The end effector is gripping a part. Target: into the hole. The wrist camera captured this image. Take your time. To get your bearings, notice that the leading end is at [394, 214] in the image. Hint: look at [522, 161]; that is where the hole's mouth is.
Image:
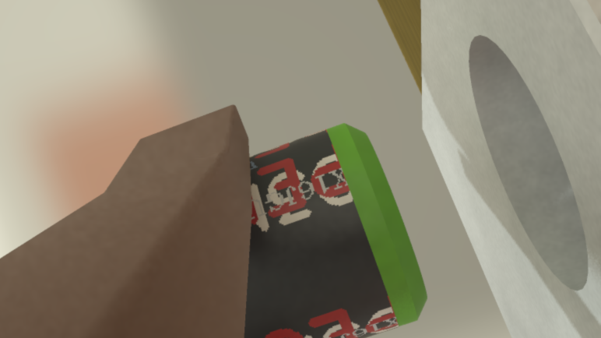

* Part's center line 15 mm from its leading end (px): [283, 253]
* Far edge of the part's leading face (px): [390, 215]
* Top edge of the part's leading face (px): [364, 132]
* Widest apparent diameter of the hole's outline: 274 px
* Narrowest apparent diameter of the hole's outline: 64 px
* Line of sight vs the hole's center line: 77.2°
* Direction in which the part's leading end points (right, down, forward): [0.93, -0.34, -0.11]
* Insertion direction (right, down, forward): [0.93, -0.34, -0.11]
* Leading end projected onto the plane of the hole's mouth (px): [520, 170]

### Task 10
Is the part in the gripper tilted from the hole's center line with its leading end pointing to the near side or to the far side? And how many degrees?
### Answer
0.0°

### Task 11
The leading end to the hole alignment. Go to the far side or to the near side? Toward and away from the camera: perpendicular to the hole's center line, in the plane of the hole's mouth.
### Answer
Near side
